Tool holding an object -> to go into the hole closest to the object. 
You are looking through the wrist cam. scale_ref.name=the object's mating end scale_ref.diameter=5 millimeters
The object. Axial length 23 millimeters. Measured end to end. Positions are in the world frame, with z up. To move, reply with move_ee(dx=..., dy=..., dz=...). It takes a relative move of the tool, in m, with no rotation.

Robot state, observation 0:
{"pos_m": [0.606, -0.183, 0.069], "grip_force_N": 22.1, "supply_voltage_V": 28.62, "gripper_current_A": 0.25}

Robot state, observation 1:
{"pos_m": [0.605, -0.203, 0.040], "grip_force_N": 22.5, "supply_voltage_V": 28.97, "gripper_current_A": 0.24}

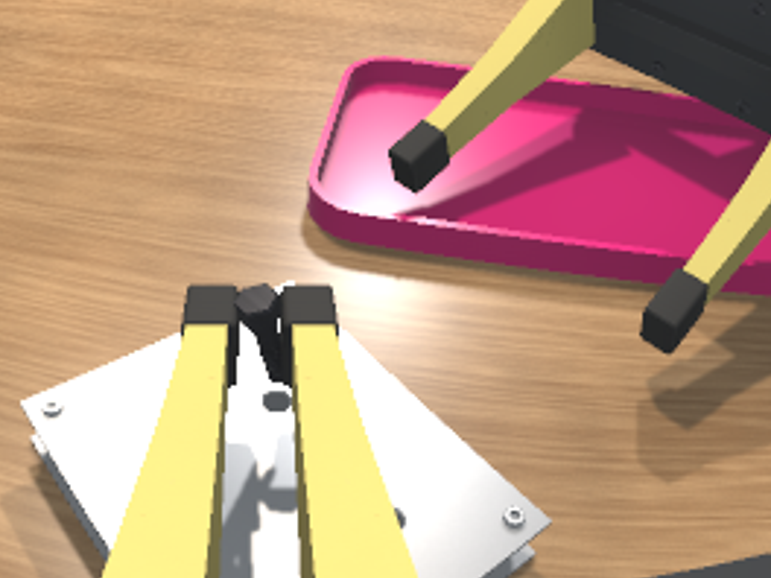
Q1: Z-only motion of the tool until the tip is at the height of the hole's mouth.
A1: move_ee(dx=0.000, dy=0.000, dz=-0.012)
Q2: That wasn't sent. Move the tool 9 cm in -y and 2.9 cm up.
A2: move_ee(dx=0.000, dy=-0.090, dz=0.029)
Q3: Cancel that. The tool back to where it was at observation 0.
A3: move_ee(dx=0.001, dy=0.020, dz=0.029)
